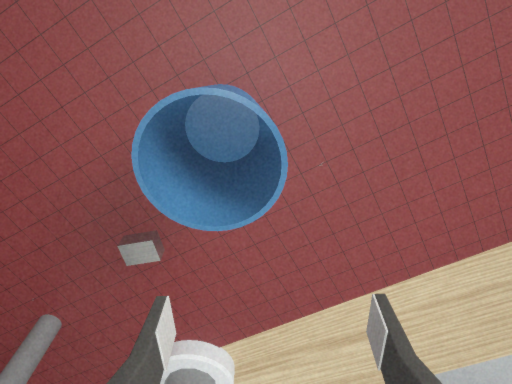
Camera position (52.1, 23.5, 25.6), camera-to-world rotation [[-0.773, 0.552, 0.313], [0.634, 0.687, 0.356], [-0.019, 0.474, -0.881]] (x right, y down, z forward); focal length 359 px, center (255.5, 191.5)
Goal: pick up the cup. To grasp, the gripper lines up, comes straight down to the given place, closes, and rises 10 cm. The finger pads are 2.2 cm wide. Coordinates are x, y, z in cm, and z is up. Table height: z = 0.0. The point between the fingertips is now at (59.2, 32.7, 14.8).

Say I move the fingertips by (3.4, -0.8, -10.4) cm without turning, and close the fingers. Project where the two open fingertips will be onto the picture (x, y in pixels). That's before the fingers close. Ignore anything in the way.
(164, 214) and (281, 212)

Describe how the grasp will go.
A finger catches its edge, and pushes it aside.

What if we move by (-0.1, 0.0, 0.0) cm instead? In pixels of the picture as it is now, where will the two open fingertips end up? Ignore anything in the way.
(174, 313) and (371, 312)

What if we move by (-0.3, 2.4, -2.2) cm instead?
(222, 305) and (389, 304)

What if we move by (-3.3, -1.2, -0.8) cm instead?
(212, 246) and (420, 243)
